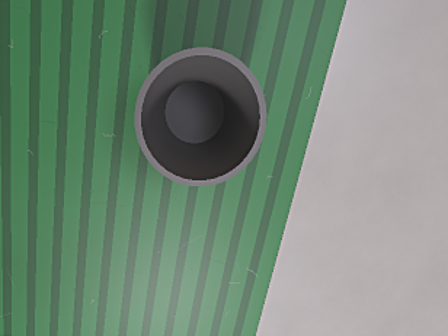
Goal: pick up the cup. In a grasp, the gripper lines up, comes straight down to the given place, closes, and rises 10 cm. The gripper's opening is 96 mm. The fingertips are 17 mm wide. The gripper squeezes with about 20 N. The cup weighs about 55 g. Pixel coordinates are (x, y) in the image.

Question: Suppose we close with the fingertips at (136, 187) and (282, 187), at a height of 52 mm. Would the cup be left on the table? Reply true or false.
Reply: true
